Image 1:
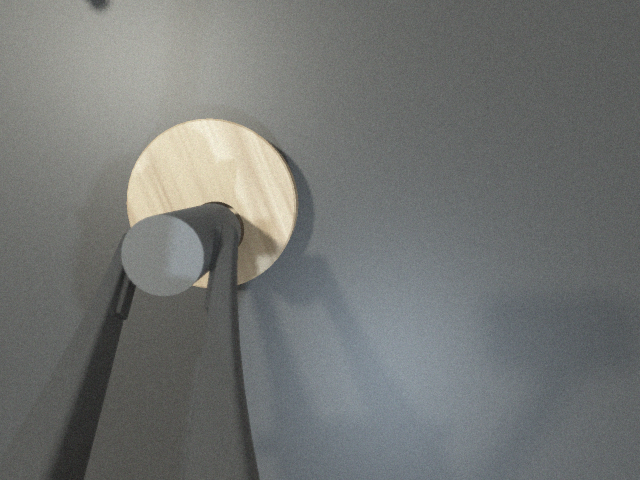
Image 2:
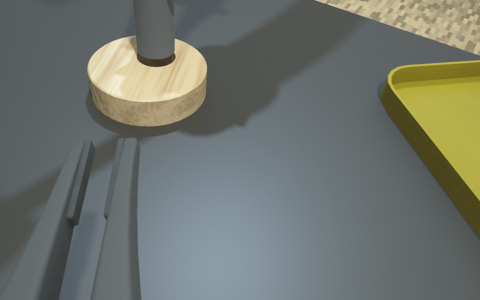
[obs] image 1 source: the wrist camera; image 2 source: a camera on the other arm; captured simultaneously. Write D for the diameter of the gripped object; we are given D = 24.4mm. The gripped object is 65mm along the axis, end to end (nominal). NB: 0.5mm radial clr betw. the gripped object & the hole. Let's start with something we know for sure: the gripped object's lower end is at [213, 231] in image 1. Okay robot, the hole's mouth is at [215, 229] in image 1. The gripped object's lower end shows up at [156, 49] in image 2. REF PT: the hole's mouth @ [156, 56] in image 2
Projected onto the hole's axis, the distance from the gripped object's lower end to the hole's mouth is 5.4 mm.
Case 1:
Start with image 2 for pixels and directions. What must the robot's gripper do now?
It's lined up and straight, so guide it straight in.
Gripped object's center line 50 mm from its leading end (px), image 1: [177, 248]
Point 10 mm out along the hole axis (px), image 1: [210, 232]
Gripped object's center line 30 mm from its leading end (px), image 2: [153, 5]
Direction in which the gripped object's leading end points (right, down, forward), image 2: [-0.09, 0.72, 0.69]
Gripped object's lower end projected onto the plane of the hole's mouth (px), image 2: [156, 56]
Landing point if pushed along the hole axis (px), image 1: [215, 230]
